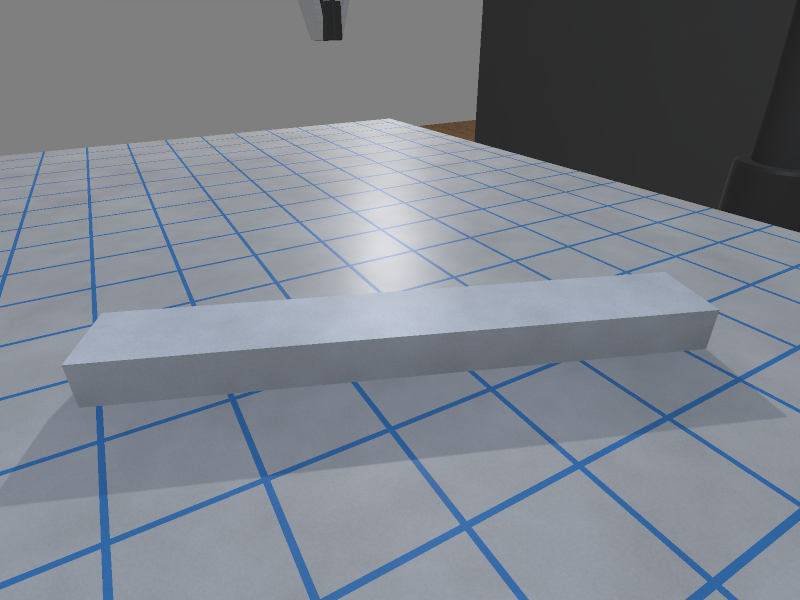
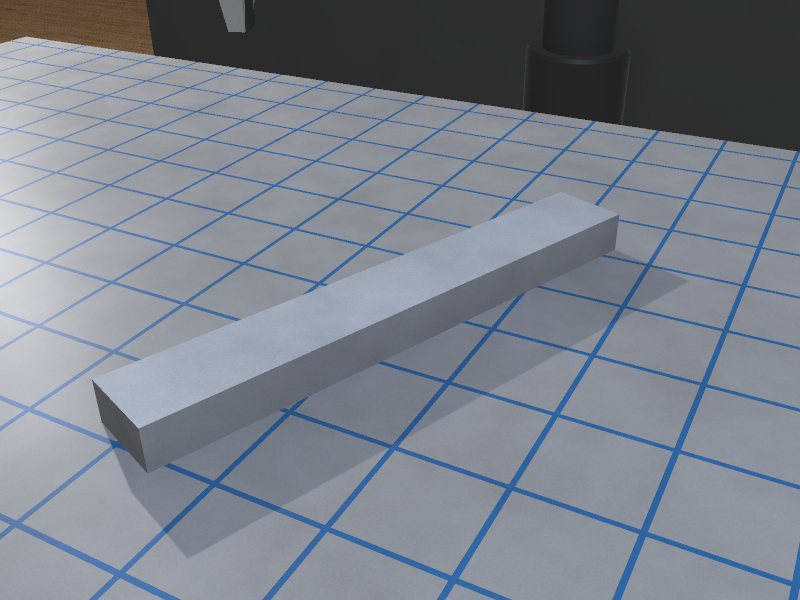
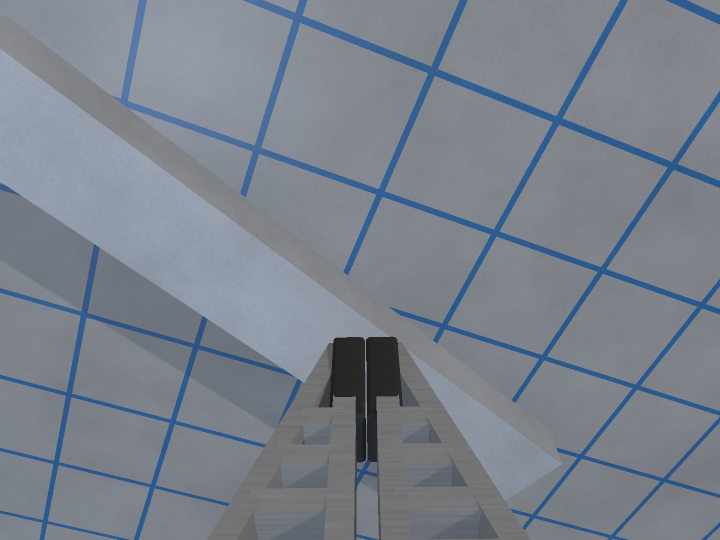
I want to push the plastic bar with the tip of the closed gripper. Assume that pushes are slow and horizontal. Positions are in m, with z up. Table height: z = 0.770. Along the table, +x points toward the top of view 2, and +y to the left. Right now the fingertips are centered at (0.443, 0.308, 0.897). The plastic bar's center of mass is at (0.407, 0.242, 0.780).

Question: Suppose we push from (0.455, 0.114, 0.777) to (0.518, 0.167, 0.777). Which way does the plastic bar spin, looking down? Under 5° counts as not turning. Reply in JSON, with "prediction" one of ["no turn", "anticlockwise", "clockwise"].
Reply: {"prediction": "anticlockwise"}
